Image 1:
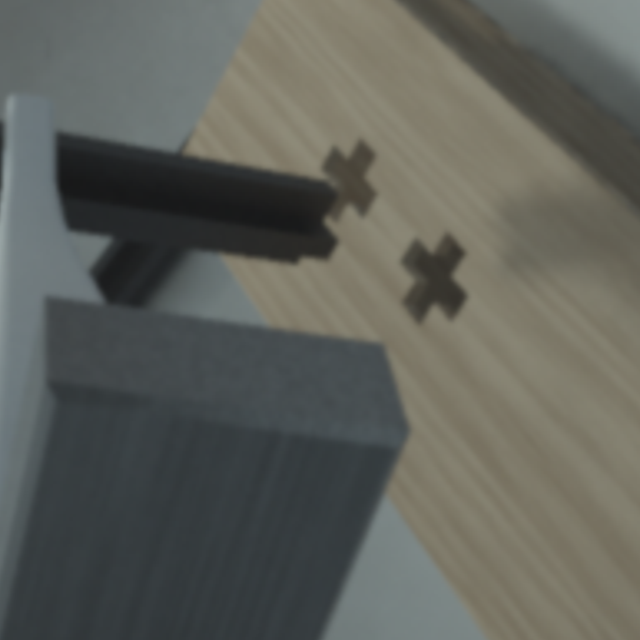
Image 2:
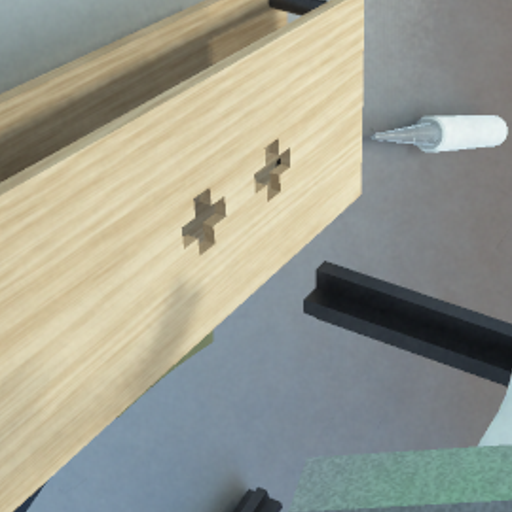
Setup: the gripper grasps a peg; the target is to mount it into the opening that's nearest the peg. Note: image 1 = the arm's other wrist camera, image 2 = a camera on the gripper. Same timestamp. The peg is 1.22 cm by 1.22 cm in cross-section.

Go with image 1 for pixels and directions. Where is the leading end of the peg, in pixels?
(312, 222)
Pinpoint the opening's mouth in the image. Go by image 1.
(433, 278)
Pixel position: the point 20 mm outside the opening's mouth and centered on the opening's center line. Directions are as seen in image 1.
(327, 262)
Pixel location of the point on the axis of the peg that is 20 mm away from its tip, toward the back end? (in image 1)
(192, 203)
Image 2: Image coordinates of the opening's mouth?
(204, 222)
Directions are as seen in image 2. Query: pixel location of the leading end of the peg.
(320, 290)
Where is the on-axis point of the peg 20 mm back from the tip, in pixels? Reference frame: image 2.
(410, 321)
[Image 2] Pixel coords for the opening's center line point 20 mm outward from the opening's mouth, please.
(290, 250)
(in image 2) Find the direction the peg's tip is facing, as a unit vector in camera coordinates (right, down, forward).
[-0.92, -0.30, 0.25]
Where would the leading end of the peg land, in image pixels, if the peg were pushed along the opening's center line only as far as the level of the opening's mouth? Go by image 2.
(205, 250)
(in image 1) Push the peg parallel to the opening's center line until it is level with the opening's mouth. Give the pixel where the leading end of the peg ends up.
(458, 247)
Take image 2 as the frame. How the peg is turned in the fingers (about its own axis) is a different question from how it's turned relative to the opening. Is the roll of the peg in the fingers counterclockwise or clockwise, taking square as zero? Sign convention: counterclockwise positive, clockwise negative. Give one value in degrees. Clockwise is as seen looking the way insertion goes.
0.3
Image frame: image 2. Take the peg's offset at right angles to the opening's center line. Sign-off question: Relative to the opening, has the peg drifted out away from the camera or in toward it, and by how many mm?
Out away from the camera, 3.7 mm
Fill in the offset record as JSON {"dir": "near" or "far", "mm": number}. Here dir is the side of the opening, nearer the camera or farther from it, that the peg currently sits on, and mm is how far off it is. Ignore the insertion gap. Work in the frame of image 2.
{"dir": "far", "mm": 3.7}
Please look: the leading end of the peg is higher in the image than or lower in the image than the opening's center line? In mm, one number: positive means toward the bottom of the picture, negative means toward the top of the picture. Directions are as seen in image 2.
5.4
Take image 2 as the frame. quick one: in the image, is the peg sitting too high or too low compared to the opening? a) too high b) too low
b
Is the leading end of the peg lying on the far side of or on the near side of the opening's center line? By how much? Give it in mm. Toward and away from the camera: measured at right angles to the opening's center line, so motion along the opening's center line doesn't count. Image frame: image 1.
Near side, 4.1 mm
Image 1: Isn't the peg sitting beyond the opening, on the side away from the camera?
No
